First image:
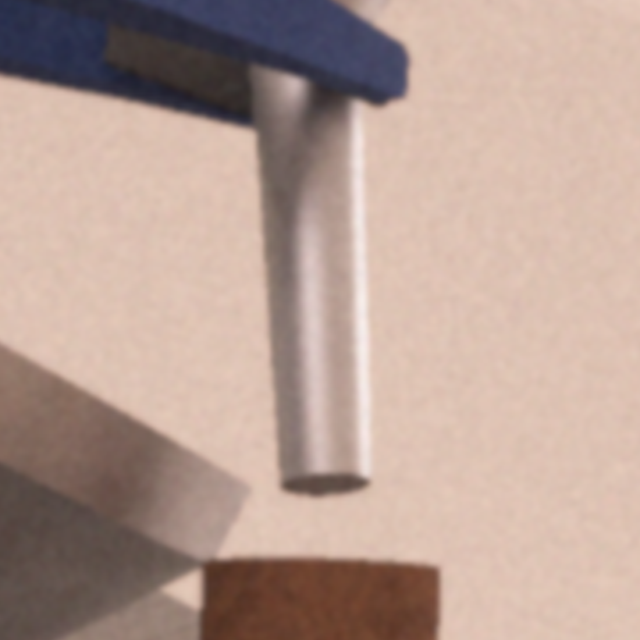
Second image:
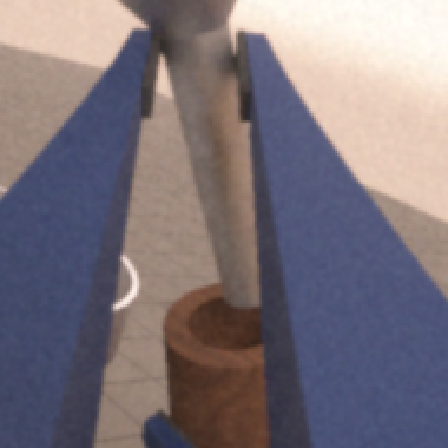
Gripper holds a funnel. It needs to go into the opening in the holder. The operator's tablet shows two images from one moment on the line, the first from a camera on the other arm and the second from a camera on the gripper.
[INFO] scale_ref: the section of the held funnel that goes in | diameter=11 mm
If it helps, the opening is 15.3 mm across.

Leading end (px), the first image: (325, 485)
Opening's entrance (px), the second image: (233, 321)
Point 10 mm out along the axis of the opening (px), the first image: (324, 463)
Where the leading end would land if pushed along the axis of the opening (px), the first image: (323, 562)
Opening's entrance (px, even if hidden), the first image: (321, 565)
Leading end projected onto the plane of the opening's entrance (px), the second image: (252, 331)
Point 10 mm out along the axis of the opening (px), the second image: (230, 269)
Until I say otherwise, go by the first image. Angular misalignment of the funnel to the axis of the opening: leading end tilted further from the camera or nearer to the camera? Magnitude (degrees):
8° nearer
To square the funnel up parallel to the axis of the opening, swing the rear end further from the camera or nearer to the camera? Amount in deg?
8° nearer
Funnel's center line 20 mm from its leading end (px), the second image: (226, 179)
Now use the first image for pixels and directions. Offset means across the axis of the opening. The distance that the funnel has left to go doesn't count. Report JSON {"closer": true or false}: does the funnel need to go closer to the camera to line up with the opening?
{"closer": false}
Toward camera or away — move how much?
4.2 mm away from the camera.
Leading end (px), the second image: (250, 292)
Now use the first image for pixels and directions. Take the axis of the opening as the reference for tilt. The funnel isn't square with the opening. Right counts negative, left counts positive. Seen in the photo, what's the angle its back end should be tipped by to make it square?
-4°
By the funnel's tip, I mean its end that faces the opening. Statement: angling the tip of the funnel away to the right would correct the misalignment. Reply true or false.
false
